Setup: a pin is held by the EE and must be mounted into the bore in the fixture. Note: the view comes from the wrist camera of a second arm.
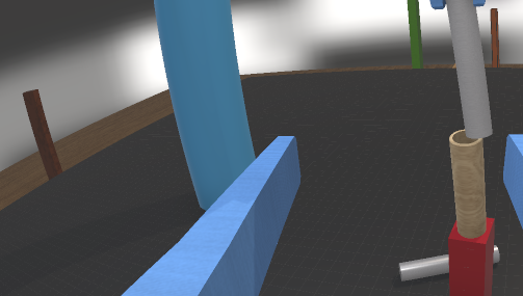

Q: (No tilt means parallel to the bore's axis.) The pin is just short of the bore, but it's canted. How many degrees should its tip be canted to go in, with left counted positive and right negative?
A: +3°
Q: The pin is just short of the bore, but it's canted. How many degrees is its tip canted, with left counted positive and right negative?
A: -3°
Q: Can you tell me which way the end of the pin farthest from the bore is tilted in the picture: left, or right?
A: Left
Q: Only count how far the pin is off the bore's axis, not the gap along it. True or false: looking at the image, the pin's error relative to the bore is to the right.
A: True
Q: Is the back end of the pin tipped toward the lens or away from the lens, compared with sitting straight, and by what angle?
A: Away from the lens, 10°
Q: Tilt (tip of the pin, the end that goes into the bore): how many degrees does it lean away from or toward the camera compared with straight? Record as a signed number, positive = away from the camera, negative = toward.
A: -10°
